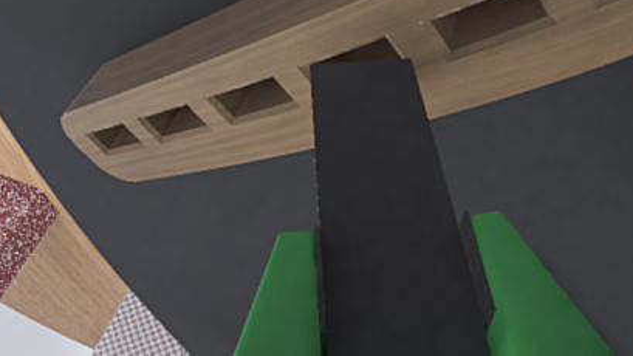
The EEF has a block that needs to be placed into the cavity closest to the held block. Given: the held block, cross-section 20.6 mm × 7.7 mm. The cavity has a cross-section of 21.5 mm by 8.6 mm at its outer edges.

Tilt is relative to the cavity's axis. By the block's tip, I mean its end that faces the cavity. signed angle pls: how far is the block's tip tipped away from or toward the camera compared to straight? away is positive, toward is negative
+11°
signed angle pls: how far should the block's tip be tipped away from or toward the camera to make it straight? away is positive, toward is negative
-11°
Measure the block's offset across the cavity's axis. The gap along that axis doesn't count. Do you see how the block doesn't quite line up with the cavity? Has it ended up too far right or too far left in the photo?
It's ended up too far right.
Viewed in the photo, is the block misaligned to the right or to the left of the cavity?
Right
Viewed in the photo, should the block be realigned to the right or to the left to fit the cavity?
Left
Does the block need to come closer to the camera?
No.
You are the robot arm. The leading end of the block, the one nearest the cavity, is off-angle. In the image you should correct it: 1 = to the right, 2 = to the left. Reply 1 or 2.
1
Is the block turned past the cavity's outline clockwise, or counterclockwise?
clockwise
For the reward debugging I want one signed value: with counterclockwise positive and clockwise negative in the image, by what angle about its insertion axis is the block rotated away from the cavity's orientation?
-34°
